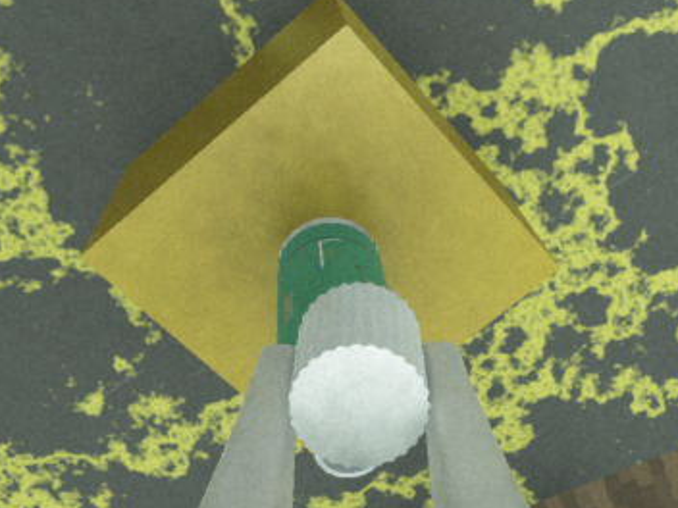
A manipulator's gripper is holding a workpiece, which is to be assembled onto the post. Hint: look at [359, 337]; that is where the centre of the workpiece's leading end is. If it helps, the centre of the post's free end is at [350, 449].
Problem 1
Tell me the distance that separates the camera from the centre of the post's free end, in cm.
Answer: 17.9 cm
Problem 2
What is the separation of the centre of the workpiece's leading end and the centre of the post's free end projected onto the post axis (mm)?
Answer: 19.2 mm
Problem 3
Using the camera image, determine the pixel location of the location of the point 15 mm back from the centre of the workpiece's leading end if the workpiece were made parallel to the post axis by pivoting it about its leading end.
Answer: [368, 392]
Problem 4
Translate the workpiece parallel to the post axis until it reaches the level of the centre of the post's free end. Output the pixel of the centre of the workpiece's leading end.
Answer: [350, 281]
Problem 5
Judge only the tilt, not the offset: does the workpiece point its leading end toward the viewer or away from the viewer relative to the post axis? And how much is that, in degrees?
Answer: Away, 5°
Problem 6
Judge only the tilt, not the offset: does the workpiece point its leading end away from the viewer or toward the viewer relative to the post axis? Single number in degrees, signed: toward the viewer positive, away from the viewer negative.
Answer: -5
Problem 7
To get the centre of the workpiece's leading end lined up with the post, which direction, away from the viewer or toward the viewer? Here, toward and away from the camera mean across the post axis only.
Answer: Away
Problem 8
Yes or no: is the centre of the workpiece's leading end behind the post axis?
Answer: No
